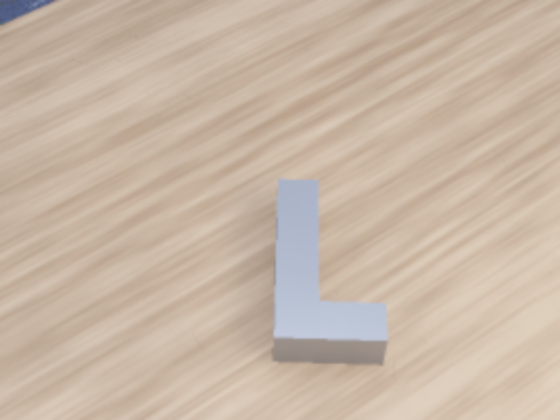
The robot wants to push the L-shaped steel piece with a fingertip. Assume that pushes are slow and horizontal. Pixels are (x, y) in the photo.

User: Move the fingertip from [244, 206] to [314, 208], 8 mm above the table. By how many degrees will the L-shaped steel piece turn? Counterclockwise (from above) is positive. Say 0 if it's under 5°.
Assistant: -28
